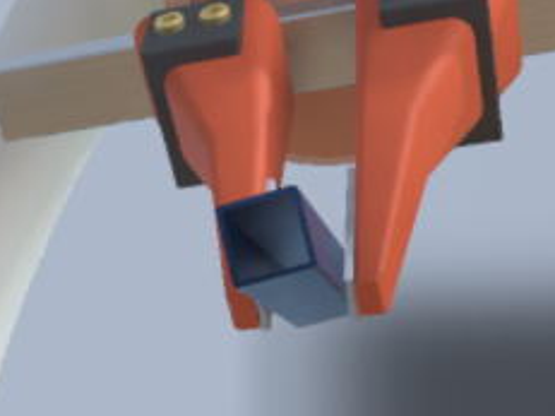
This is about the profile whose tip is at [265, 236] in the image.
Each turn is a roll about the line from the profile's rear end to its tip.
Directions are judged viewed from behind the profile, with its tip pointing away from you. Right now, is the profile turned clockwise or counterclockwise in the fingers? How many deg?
clockwise, 8.3 degrees
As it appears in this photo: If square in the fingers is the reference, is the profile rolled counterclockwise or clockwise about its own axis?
counterclockwise
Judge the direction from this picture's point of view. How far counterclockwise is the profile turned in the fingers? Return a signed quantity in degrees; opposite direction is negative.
8.3
